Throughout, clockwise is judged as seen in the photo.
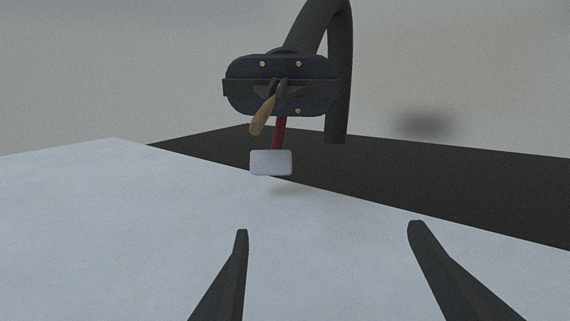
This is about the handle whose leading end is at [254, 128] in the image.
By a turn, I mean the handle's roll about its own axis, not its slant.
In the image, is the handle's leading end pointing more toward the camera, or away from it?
toward

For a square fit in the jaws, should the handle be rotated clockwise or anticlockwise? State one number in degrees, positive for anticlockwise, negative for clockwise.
19
